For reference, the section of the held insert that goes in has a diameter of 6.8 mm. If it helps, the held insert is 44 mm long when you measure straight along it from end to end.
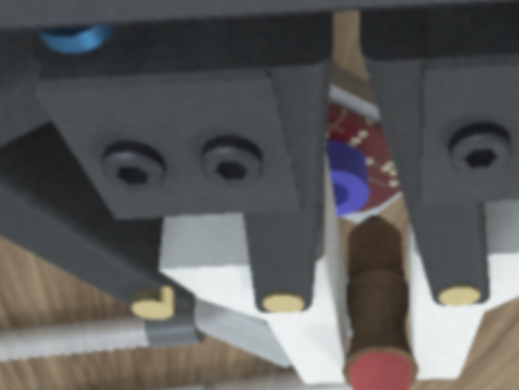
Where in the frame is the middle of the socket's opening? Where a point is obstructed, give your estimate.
(328, 195)
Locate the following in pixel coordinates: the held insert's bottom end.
(374, 220)
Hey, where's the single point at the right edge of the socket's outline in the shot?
(349, 194)
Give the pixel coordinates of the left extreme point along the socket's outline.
(307, 196)
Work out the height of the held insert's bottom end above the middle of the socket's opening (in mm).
8.0 mm
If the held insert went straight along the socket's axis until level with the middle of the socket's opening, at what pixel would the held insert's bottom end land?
(371, 182)
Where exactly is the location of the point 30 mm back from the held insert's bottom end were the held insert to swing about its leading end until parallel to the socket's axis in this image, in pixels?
(384, 382)
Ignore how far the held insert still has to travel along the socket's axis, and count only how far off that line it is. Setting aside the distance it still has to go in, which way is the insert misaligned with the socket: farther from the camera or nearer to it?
Nearer
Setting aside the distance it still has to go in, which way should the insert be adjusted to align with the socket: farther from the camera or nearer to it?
Farther
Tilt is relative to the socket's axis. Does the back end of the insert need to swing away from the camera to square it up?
Yes
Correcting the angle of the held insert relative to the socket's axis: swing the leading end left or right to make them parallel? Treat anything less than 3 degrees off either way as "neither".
neither
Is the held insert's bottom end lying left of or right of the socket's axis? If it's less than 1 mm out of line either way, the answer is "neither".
Right
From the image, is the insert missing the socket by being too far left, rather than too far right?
No
